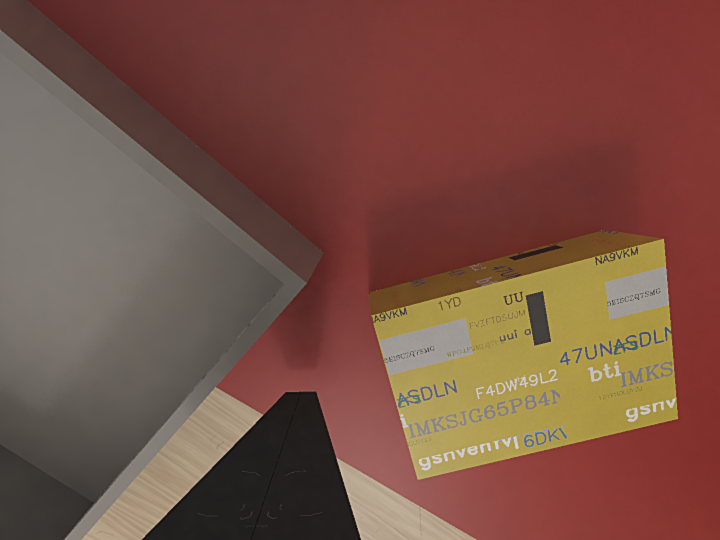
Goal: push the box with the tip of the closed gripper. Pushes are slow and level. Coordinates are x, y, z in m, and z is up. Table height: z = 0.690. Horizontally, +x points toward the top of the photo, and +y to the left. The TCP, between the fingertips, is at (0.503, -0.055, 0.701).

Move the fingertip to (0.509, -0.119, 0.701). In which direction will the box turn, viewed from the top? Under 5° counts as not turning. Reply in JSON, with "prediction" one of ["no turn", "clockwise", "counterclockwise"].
{"prediction": "counterclockwise"}

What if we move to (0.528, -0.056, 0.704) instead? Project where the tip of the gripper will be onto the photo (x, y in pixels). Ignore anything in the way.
(299, 345)

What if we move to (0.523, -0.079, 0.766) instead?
(368, 512)

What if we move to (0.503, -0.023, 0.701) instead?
(221, 402)

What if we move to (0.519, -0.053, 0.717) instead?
(286, 388)

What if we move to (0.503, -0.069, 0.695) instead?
(338, 392)
